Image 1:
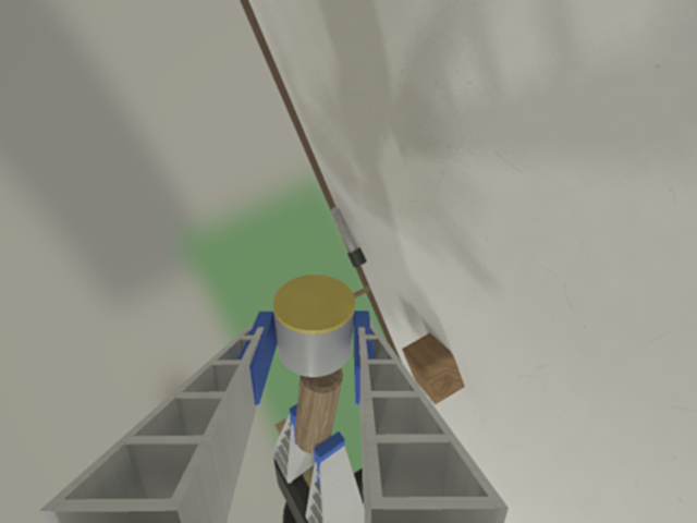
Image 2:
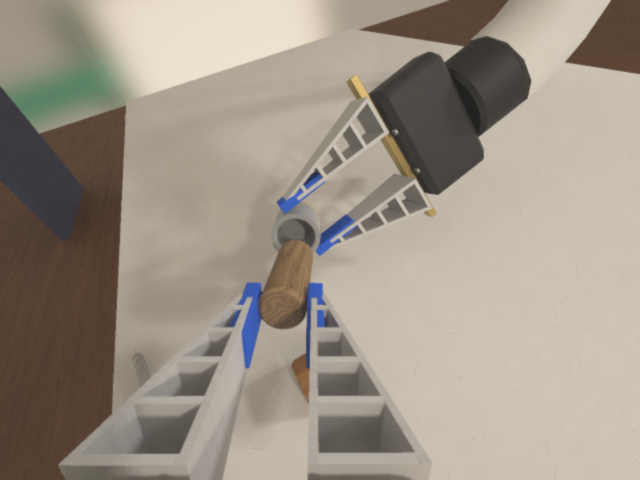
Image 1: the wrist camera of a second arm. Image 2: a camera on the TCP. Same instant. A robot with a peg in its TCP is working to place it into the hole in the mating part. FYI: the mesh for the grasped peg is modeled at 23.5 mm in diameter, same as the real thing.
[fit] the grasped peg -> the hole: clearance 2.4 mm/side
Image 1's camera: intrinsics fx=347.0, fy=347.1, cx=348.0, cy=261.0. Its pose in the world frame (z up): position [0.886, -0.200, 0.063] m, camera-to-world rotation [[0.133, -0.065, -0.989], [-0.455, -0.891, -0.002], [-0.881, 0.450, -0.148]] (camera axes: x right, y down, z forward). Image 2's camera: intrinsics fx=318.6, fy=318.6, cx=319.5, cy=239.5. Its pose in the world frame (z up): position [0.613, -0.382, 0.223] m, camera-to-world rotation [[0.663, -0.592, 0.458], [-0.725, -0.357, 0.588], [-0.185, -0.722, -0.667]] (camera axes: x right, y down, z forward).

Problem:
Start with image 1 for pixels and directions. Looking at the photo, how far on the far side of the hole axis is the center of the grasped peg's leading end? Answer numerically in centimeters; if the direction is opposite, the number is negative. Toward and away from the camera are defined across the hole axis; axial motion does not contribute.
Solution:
0.06

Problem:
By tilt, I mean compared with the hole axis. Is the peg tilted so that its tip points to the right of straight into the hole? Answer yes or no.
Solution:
yes

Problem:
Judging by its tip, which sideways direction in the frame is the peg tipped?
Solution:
Right

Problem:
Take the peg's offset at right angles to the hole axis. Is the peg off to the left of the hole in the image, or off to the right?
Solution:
It's off to the right.

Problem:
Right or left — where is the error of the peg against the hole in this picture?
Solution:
Right

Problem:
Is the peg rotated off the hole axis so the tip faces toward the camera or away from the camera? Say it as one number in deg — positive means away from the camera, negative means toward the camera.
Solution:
0
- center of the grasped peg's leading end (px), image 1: (322, 371)
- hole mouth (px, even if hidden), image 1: (315, 345)
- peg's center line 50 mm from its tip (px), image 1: (315, 420)
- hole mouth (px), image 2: (295, 237)
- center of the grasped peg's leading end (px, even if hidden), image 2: (296, 255)
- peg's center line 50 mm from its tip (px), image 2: (286, 290)
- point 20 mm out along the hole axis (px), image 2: (293, 249)
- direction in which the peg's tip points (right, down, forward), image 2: [0.03, -0.33, 0.94]
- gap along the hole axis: 2.24 cm
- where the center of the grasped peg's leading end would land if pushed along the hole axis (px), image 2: (297, 241)
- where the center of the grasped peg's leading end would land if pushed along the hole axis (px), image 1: (322, 344)

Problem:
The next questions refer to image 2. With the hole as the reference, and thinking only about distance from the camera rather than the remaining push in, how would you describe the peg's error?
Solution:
Further from the camera than the target
